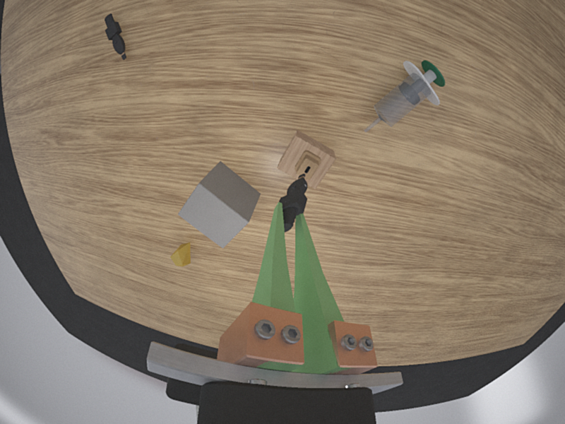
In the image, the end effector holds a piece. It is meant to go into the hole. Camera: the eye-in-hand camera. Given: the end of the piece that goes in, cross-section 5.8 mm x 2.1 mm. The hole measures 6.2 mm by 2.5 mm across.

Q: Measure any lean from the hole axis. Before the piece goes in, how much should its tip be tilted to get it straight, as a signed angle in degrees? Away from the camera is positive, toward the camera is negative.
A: +4°

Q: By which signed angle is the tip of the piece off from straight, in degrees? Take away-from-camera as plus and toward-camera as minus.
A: -4°

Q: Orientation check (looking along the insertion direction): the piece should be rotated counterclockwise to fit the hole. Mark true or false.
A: True

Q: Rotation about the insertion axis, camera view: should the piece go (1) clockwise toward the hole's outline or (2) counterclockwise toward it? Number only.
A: 2

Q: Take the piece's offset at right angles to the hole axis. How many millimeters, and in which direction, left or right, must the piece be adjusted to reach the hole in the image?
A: 3.6 mm, right

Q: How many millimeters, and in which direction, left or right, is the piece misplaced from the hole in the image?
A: 3.6 mm, left

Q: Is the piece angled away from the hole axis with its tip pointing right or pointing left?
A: Right

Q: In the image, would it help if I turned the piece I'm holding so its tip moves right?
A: No

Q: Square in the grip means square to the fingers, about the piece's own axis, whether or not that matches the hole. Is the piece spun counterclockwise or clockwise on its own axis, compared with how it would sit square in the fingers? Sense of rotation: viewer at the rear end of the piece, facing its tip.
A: Clockwise

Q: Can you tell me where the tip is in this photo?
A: x=302, y=175

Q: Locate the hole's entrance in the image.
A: x=307, y=169

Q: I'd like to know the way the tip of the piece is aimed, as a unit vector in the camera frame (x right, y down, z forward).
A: [0.23, -0.57, 0.79]

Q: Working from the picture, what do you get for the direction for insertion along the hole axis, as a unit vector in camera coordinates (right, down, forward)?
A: [0.11, -0.53, 0.84]

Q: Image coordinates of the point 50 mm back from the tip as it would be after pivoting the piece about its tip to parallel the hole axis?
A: x=298, y=209

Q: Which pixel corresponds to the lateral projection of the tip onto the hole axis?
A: x=307, y=175

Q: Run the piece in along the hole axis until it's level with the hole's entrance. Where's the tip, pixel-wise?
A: x=302, y=169
